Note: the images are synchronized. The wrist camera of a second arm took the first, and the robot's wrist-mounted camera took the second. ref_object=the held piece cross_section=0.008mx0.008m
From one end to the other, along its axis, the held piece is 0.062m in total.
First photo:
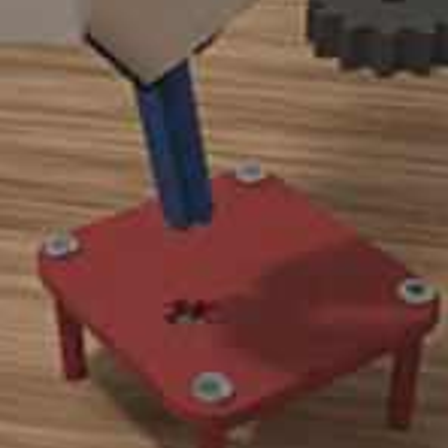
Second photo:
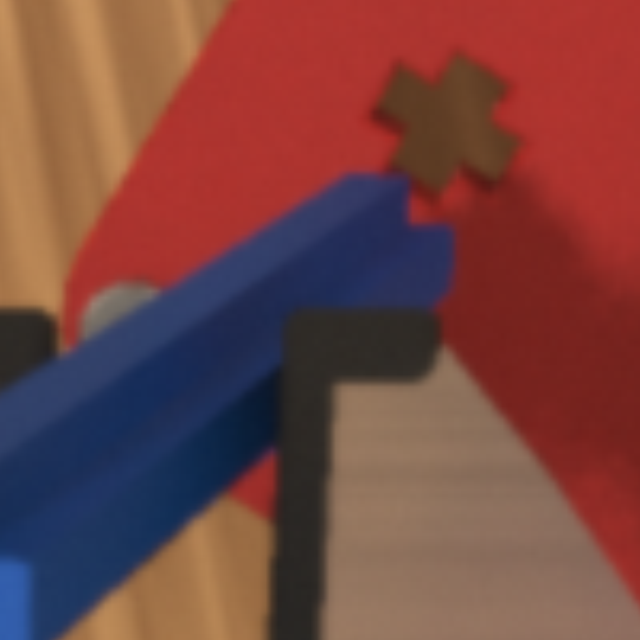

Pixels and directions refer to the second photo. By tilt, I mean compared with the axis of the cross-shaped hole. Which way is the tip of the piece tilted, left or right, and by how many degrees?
Right, 8 degrees

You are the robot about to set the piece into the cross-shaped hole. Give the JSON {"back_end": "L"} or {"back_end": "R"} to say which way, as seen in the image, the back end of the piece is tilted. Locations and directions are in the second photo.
{"back_end": "L"}

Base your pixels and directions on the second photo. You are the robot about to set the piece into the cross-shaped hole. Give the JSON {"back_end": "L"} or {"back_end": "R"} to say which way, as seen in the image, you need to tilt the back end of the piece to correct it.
{"back_end": "R"}

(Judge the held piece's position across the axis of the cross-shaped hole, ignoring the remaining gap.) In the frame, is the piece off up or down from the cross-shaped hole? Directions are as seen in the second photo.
down

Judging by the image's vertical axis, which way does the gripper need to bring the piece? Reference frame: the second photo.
Up

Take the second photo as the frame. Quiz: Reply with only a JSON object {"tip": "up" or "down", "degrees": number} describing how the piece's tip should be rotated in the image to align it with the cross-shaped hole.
{"tip": "up", "degrees": 5}

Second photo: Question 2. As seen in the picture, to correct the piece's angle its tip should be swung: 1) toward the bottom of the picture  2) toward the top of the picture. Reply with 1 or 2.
2

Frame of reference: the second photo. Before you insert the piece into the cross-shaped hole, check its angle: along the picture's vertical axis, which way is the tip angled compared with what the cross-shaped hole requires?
Down

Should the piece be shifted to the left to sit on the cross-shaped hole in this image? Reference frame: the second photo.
No

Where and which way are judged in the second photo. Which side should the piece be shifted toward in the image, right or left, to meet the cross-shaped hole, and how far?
Right, 1.7 mm

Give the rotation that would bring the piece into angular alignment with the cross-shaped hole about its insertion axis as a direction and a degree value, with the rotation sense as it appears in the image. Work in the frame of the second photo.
clockwise 31 deg
